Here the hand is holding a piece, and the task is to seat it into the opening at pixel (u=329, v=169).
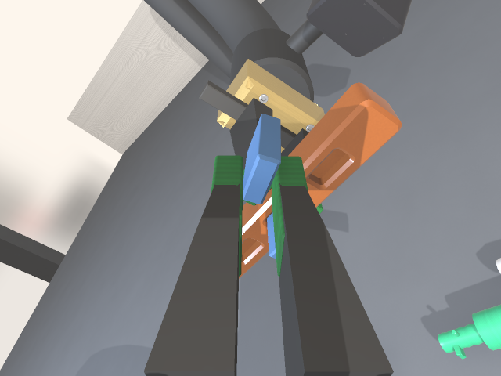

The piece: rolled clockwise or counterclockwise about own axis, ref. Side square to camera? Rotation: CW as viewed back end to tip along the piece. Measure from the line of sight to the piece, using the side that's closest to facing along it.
Clockwise
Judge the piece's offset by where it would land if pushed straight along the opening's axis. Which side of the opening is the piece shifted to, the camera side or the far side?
The camera side, 29 mm.
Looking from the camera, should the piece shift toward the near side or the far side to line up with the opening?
Far side
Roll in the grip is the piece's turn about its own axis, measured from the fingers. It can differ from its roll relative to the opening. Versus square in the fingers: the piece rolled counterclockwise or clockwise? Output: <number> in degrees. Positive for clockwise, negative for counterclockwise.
16
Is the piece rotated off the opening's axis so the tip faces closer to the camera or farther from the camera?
Farther
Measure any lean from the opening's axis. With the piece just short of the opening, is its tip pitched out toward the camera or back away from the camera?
Back away from the camera
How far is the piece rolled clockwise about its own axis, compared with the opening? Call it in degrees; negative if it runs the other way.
-17
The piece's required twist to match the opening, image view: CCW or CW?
CW
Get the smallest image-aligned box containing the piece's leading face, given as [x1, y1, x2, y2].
[249, 114, 278, 156]
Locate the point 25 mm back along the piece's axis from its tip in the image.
(260, 181)
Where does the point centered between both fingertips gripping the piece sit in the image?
(257, 177)
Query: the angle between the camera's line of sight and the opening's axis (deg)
39°
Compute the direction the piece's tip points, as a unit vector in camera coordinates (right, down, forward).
[0.07, -0.60, 0.79]
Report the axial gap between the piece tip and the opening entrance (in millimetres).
12 mm
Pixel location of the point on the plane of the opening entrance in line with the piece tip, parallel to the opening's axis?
(262, 118)
